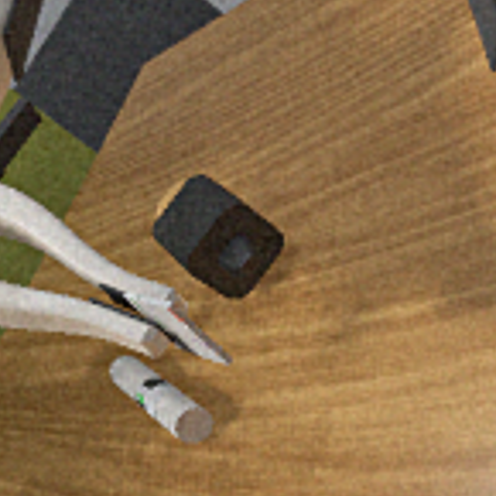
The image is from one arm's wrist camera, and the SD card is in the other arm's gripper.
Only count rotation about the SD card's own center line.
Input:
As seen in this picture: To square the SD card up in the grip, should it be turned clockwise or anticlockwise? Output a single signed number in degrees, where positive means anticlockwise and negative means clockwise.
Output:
+9

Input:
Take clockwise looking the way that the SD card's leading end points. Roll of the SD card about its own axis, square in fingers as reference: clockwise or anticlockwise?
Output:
Anticlockwise

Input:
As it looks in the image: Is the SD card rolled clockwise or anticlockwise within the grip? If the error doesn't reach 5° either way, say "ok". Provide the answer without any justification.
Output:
Clockwise
